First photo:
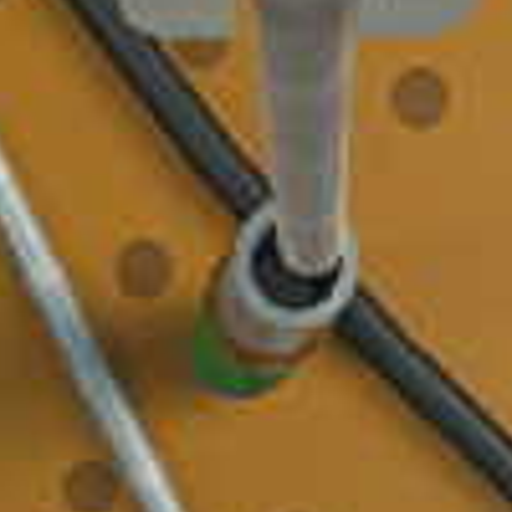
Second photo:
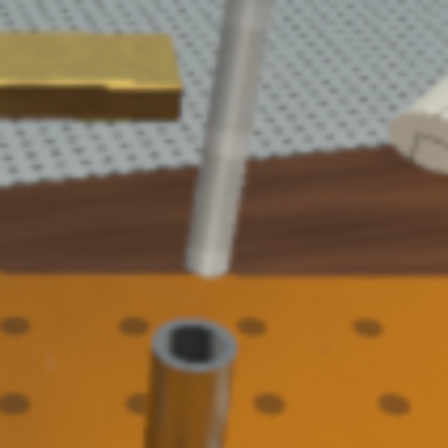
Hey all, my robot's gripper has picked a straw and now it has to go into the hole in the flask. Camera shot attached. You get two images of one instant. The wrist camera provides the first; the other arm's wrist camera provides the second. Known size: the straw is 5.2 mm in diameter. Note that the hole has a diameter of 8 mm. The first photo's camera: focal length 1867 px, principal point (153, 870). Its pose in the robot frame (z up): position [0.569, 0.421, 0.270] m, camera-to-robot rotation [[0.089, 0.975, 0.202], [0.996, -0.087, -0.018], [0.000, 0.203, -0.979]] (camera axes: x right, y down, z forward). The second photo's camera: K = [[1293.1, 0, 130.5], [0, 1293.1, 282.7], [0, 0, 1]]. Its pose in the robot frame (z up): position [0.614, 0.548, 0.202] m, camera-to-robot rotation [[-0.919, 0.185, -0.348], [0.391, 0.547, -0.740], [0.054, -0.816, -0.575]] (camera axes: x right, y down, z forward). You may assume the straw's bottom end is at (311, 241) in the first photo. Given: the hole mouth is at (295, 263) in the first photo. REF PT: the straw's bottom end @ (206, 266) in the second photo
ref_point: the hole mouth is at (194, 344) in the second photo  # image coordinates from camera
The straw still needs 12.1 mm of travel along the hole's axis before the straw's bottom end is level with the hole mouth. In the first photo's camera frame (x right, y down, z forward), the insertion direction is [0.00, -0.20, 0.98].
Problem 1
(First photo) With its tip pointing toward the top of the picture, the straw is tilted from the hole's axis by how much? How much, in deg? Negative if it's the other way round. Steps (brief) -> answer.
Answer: Tip at (311, 241)
50 mm back along its center line: (303, 27)
If it were straight, that would be at (390, 121)
The difference has a component of 95.6 px toward the top of the picture
At about 20.14 px/mm, that's 95.6 / 20.14 = 4.7 mm
Its top leans asin(4.7 / 50) = 5° that way, so its tip points toward the bottom of the picture
=> -5

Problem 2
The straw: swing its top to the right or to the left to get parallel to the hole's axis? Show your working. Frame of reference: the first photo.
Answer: Tip at (311, 241)
50 mm back along its center line: (303, 27)
If it were straight, that would be at (390, 121)
The difference has a component of 87.8 px to the left
At about 18.9 px/mm, that's 87.8 / 18.9 = 4.6 mm
Its top leans asin(4.6 / 50) = 5° that way, so its tip points to the right
=> right
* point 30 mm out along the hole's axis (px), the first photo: (327, 213)
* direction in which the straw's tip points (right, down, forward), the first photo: [0.09, -0.11, 0.99]
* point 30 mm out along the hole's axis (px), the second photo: (216, 133)
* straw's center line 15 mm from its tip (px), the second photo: (224, 151)
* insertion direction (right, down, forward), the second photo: [-0.05, 0.82, 0.58]
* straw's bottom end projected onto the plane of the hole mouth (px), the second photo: (197, 345)
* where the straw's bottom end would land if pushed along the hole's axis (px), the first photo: (300, 259)

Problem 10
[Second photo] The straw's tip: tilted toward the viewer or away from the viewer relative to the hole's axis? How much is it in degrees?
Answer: toward, 7°

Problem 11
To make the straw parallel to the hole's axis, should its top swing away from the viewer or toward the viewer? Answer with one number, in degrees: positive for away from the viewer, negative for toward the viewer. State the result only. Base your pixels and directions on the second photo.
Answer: -7
